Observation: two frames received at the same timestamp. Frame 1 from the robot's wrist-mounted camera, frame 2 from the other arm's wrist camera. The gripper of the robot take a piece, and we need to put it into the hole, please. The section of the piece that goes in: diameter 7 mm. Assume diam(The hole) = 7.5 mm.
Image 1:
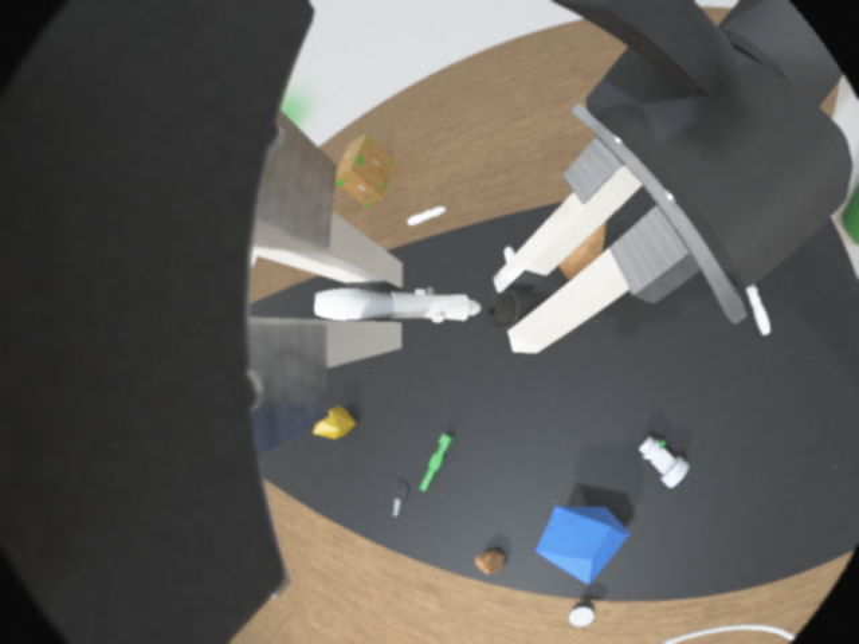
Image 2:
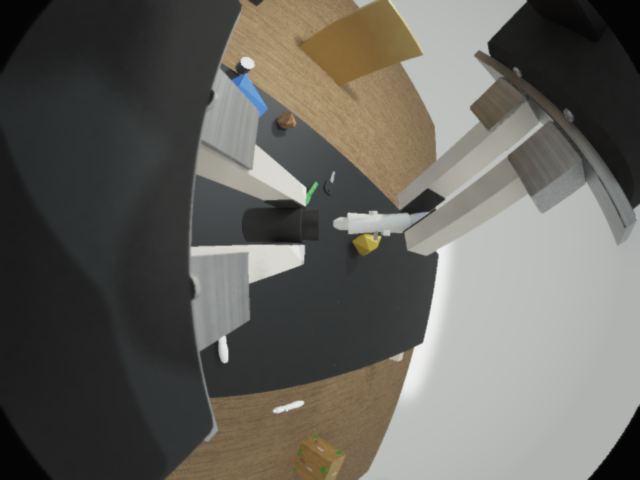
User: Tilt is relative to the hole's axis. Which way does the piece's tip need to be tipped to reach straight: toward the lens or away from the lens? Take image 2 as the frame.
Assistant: Toward the lens, by 2°.
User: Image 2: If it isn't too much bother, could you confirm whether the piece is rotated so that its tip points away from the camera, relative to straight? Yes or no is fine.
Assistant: Yes
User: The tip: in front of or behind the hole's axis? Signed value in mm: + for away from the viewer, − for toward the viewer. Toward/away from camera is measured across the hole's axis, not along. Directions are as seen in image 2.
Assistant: -2
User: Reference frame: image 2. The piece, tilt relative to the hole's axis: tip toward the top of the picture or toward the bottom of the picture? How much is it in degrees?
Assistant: Down, 2°
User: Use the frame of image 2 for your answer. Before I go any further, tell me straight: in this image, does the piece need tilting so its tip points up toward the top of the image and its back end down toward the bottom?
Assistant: Yes
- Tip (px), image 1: [478, 307]
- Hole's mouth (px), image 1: [491, 308]
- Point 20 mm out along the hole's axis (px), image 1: [455, 307]
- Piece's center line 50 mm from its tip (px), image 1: [378, 305]
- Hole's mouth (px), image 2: [318, 225]
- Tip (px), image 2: [333, 223]
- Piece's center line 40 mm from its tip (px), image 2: [401, 223]
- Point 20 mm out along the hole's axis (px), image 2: [353, 225]
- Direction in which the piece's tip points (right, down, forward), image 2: [-1.00, 0.01, 0.07]
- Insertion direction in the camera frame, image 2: [-1.00, -0.01, 0.03]
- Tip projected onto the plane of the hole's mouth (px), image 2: [318, 223]
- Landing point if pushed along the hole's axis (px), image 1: [493, 308]
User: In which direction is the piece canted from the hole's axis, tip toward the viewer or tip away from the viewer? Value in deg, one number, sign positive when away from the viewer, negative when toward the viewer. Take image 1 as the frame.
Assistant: 3
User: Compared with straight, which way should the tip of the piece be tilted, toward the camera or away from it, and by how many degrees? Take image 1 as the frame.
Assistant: Toward the camera, 3°
